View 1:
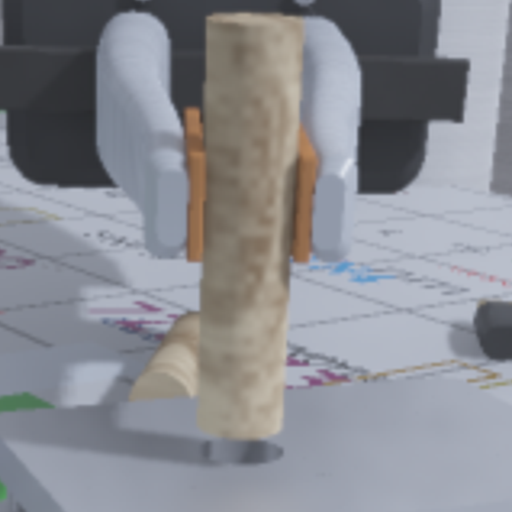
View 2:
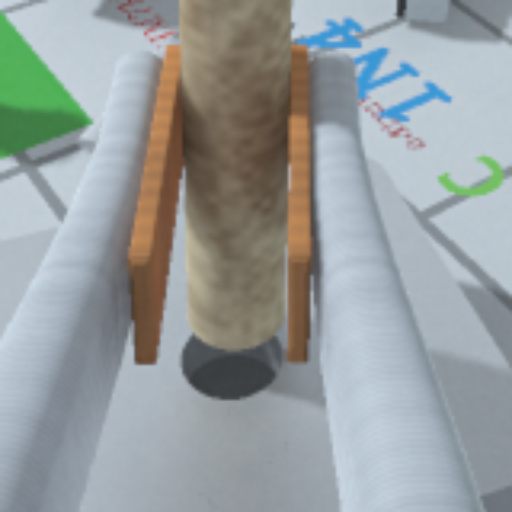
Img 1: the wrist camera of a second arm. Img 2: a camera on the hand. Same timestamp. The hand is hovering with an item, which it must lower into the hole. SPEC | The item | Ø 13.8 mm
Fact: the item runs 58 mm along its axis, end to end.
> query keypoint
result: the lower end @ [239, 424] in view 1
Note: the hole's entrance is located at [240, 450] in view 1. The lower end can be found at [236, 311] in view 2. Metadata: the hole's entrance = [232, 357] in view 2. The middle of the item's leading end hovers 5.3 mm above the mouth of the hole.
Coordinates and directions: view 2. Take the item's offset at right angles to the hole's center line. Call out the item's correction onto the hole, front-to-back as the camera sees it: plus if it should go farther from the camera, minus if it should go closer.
-3.3 mm
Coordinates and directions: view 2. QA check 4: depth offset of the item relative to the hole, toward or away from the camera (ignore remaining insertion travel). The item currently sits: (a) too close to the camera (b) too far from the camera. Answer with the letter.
b
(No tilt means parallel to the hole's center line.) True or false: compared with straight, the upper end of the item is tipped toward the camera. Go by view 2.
False
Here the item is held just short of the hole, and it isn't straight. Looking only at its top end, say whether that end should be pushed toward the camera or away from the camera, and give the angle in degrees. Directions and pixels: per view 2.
Toward the camera, 2°
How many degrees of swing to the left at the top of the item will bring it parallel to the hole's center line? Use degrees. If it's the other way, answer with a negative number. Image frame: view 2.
0
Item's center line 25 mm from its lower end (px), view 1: [246, 262]
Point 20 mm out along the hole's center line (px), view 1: [246, 325]
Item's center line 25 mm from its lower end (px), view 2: [236, 170]
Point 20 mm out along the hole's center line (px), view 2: [230, 251]
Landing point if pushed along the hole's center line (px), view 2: [237, 338]
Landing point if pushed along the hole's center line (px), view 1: [238, 457]
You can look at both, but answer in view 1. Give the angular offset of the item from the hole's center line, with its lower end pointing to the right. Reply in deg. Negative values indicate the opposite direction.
0
